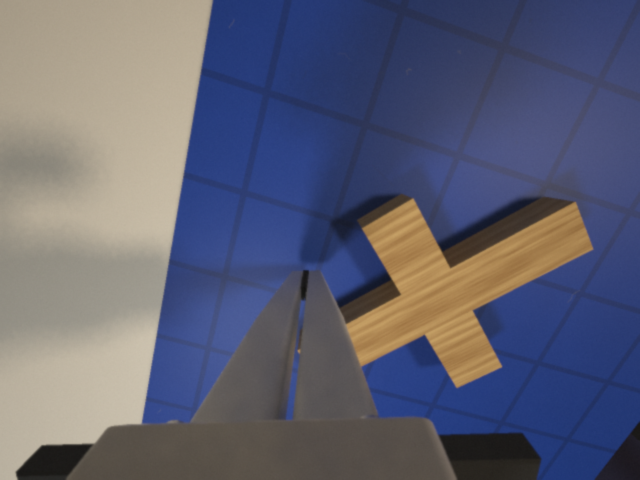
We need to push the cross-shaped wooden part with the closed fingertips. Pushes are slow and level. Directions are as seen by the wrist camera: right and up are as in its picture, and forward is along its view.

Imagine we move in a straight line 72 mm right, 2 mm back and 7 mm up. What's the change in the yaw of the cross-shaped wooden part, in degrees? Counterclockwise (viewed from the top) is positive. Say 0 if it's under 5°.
-24

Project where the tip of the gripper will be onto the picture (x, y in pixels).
(438, 263)

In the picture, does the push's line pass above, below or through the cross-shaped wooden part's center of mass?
Above it
